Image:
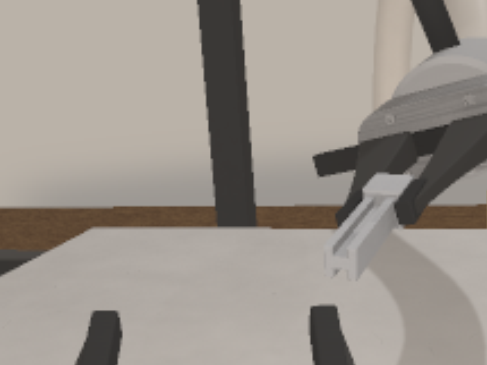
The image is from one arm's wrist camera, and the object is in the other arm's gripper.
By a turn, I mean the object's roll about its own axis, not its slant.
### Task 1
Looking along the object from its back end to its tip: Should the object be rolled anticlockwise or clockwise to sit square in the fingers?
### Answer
clockwise
